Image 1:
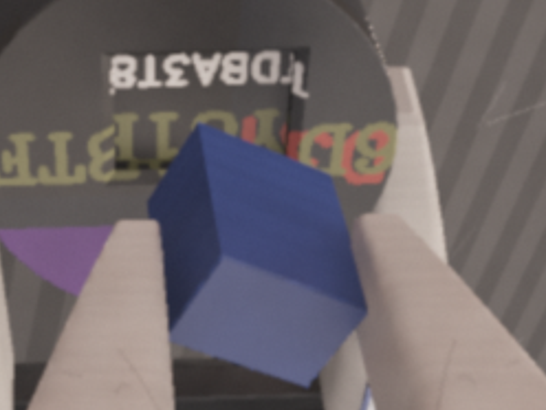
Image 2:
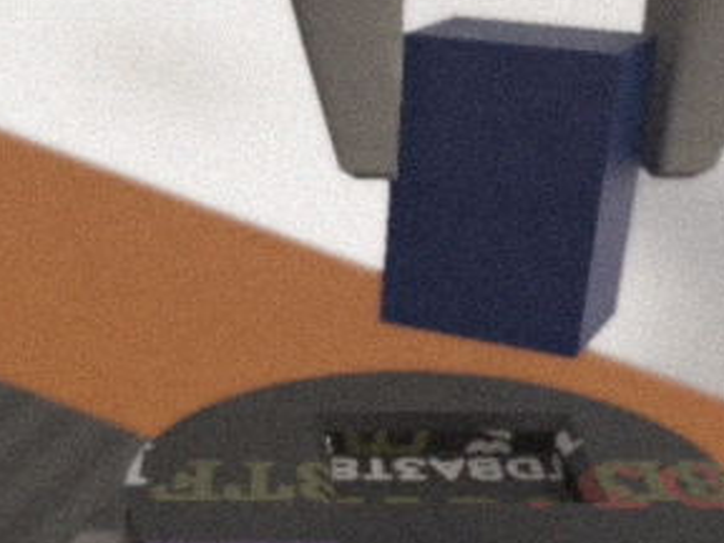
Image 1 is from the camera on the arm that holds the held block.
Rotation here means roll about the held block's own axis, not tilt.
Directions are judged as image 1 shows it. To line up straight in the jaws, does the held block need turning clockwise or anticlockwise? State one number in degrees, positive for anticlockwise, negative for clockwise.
+27
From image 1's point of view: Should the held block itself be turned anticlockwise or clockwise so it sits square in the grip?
anticlockwise
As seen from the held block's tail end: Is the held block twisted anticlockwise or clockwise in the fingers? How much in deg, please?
27° clockwise
